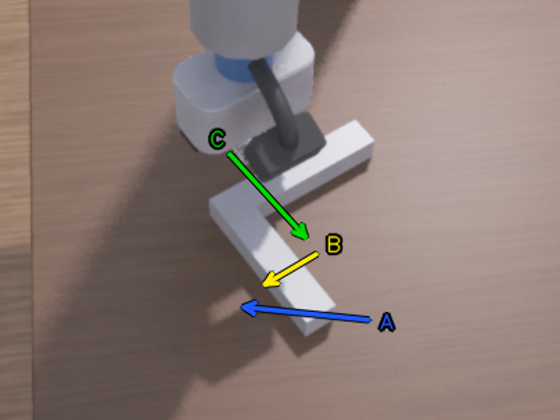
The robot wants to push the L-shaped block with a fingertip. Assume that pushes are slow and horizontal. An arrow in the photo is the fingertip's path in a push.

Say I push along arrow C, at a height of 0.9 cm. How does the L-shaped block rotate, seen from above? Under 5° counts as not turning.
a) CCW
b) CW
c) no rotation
c
